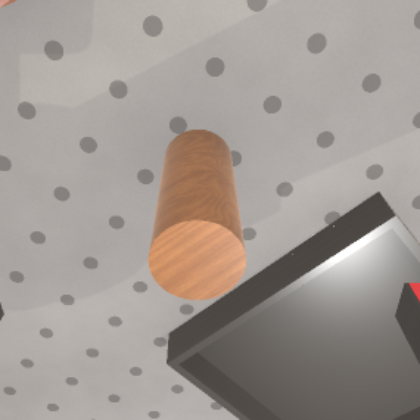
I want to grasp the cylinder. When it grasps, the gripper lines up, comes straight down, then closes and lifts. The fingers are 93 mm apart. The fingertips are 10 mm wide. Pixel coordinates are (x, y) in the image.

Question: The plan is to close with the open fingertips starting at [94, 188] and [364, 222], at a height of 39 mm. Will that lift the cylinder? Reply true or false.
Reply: true
